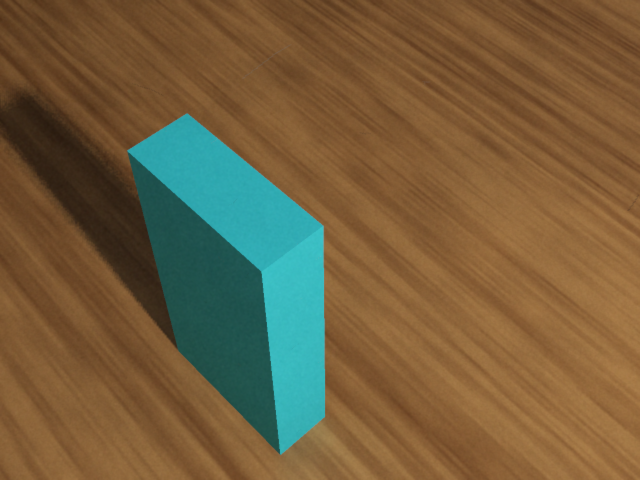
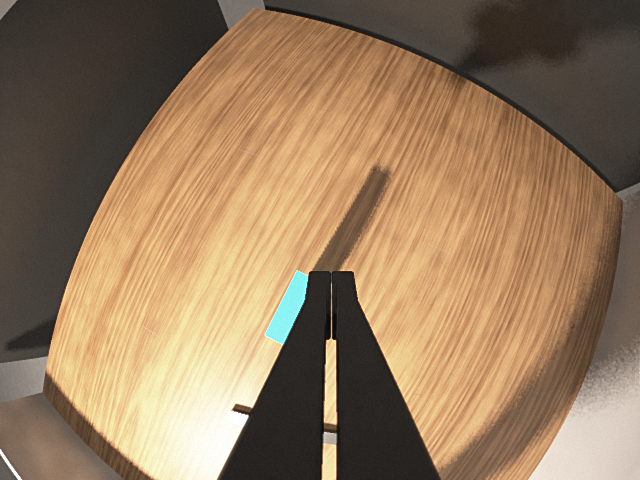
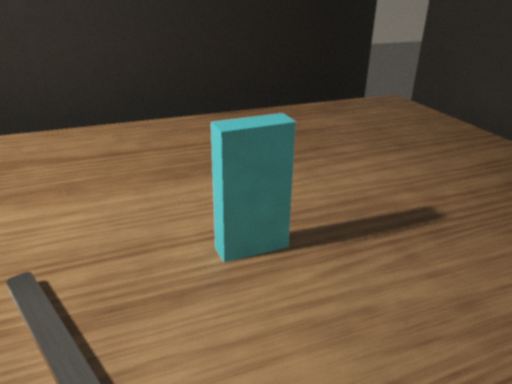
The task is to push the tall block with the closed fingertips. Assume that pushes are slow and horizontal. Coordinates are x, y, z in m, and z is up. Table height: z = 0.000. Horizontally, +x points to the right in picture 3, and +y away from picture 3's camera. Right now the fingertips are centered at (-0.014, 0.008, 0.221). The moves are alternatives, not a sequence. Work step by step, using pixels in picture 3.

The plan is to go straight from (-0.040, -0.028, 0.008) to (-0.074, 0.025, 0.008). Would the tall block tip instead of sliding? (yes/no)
Center of mass: (252, 189)
Path: (265, 269) to (228, 233)
The push is 0.008 m up, and the edge of the base is 0.012 m past the center of mass.
Tipping takes table friction over about 1.5, and most tables have less.
Answer: no

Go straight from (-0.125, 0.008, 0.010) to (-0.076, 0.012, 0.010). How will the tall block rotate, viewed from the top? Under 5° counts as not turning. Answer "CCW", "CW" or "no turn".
Center of mass: (252, 189)
Path: (169, 240) to (224, 238)
The line of the push goes through the center of mass.
That leaves almost no lever to turn it.
Answer: no turn
